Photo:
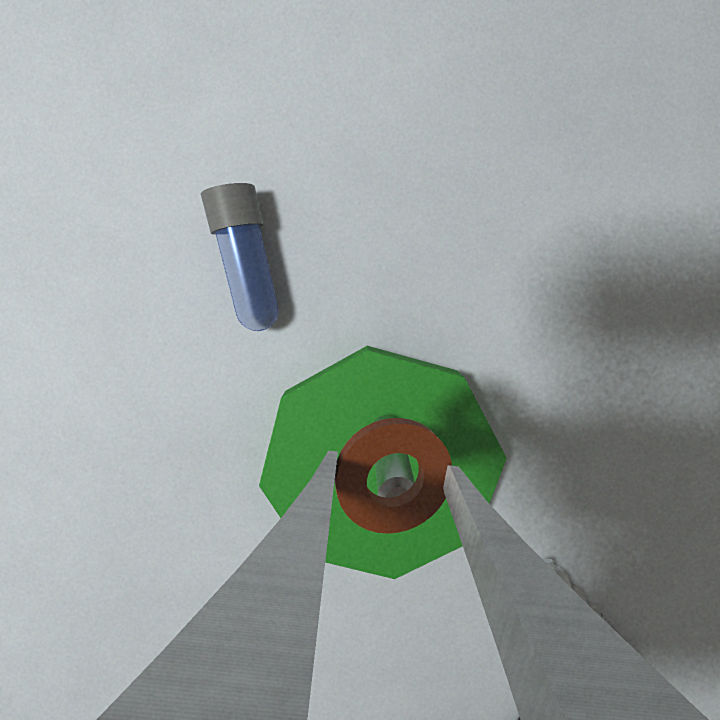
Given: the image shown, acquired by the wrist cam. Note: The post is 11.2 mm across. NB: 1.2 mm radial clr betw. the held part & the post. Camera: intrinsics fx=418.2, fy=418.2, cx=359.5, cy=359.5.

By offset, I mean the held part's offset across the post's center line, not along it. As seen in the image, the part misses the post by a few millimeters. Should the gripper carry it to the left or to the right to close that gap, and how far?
To the right, 0.7 mm

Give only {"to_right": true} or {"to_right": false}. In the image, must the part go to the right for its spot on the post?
{"to_right": true}

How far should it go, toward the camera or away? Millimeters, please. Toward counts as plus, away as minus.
-13.9 mm

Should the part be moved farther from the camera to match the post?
Yes

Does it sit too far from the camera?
No.

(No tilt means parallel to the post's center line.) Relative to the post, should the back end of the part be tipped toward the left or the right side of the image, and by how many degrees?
Toward the left side, 10 degrees

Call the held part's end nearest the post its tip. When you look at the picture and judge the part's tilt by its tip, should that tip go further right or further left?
The tip should go further right.

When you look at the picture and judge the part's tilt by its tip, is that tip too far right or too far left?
The tip is too far left.

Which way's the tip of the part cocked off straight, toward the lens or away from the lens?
Toward
